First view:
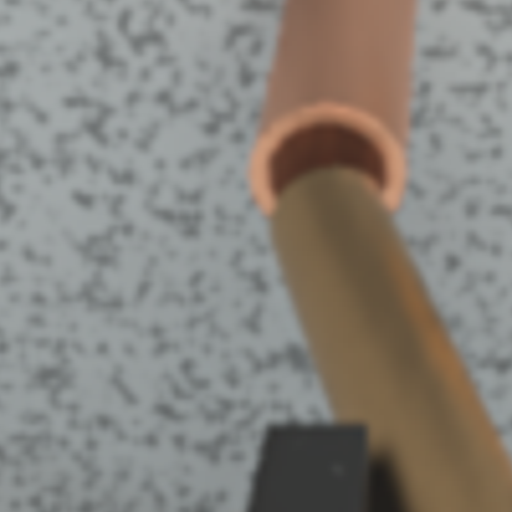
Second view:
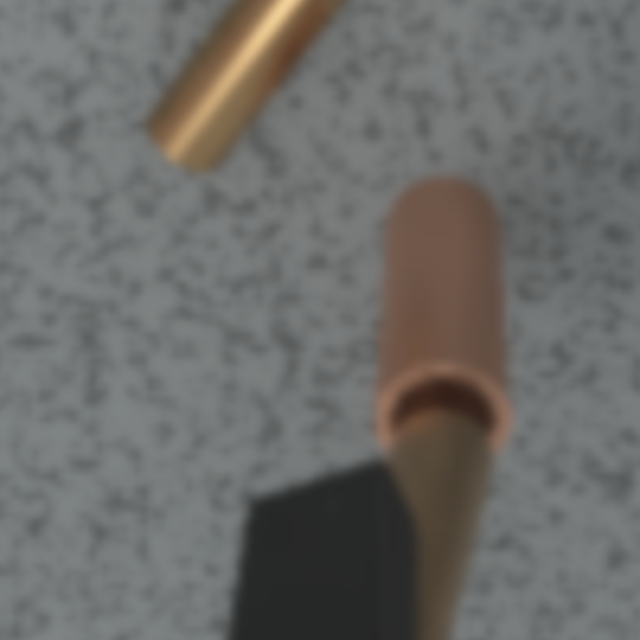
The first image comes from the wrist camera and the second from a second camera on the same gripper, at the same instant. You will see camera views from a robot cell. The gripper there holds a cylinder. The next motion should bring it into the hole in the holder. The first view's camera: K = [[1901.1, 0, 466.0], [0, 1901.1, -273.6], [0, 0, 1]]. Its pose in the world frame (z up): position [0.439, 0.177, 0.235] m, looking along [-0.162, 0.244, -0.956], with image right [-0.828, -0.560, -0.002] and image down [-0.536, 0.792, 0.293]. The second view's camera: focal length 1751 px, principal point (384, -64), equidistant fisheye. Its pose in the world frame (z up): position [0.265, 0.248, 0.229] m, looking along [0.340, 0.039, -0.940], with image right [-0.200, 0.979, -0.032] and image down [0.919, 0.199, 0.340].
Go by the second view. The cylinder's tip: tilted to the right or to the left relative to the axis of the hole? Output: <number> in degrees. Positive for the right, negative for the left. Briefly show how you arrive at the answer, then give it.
Tip at (442, 460)
20 mm back along its center line: (419, 527)
If it were straight, that would be at (441, 567)
The difference has a component of 22.1 px to the left
At about 9.12 px/mm, that's 22.1 / 9.12 = 2.4 mm
Its tail end leans asin(2.4 / 20) = 7° that way, so its tip points to the right
Answer: 7
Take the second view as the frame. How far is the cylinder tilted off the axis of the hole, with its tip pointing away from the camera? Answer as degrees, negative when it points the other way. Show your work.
Tip at (442, 460)
20 mm back along its center line: (419, 527)
If it were straight, that would be at (441, 567)
The difference has a component of 34.9 px nearer to the camera
At about 6.86 px/mm, that's 34.9 / 6.86 = 5.1 mm
Its tail end leans asin(5.1 / 20) = 15° that way, so its tip points further from the camera
Answer: 15
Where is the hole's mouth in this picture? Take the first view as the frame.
(327, 177)
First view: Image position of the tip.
(328, 223)
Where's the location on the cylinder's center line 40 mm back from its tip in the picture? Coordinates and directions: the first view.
(427, 459)
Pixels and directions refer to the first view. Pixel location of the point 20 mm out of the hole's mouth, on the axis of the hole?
(312, 282)
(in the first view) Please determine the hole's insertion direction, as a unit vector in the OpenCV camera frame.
[0.00, -0.29, 0.96]
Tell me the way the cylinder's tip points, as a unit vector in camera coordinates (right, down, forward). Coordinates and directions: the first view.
[-0.28, -0.26, 0.92]
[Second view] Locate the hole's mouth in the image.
(442, 423)
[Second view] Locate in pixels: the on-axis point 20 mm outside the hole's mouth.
(441, 524)
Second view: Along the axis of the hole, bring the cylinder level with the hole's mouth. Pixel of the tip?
(442, 418)
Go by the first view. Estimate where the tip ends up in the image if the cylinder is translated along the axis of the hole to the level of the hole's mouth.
(334, 180)
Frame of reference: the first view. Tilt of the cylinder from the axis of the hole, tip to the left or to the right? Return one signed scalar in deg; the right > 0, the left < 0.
-16
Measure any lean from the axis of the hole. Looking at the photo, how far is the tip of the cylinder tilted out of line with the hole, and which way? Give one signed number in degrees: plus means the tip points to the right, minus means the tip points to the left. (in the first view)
-16°
